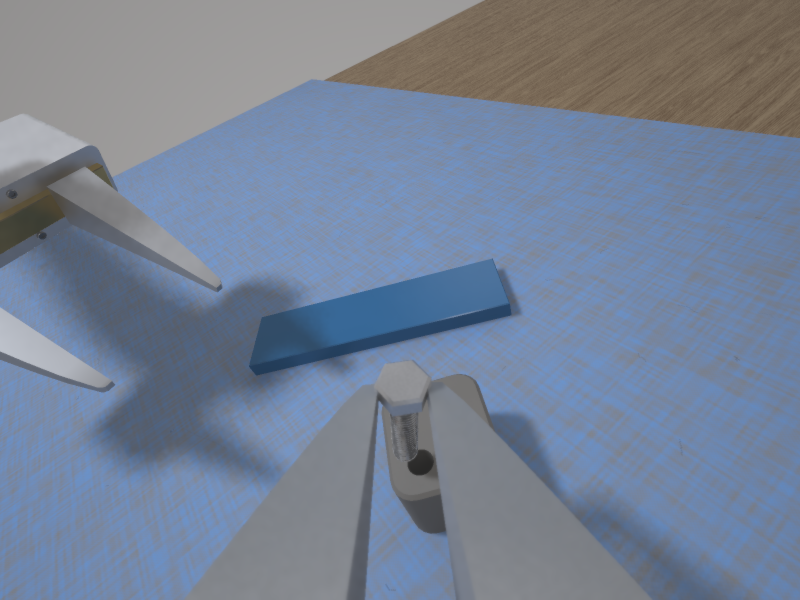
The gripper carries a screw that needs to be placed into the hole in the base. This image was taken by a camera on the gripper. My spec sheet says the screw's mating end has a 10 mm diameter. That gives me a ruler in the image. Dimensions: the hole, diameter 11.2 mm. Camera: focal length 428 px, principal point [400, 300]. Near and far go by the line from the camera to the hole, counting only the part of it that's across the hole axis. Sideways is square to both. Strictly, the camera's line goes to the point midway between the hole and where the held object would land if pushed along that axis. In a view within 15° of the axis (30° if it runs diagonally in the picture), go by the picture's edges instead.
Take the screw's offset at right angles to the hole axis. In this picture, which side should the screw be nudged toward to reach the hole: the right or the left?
It should be nudged toward the right.

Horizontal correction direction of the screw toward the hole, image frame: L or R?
R

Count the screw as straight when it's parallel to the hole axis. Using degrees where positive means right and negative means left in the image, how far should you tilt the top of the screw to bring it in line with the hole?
-11°

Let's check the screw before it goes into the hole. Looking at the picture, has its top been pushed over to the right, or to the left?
Right

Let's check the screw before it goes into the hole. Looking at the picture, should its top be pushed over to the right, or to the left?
Left

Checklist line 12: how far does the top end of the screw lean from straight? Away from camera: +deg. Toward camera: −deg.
-10°

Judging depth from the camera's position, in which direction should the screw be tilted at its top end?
Away from the camera's position
